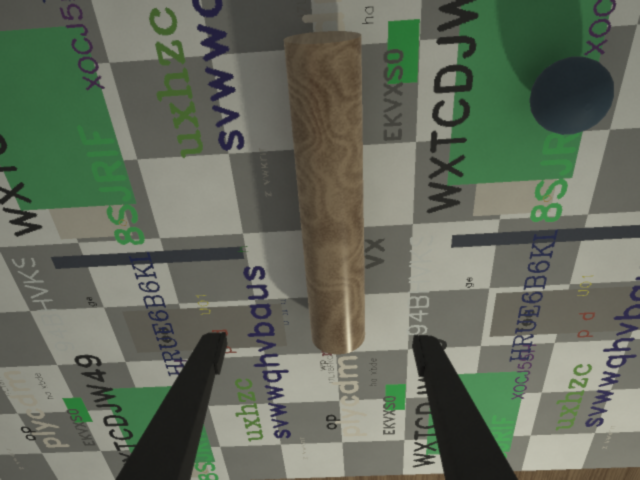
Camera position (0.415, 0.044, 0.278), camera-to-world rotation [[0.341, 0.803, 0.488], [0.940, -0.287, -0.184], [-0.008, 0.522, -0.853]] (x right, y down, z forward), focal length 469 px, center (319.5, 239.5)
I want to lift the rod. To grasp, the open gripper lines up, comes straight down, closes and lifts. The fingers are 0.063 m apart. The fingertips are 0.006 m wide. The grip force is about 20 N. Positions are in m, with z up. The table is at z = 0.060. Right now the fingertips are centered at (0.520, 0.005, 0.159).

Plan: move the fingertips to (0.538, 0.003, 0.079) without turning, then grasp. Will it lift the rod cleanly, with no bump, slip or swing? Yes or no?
Yes

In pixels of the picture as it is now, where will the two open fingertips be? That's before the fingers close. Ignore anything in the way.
(268, 252) and (393, 253)

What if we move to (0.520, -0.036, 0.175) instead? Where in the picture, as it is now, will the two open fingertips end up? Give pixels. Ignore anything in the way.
(104, 402) and (297, 405)

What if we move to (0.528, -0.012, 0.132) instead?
(210, 315) and (365, 317)

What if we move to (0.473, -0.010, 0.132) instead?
(142, 199) and (324, 201)

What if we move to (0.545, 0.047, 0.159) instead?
(367, 359) and (547, 361)

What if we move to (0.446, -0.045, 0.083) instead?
(75, 118) and (224, 120)

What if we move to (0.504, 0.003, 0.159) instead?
(202, 306) and (397, 308)

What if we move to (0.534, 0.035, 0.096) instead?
(324, 246) and (462, 247)
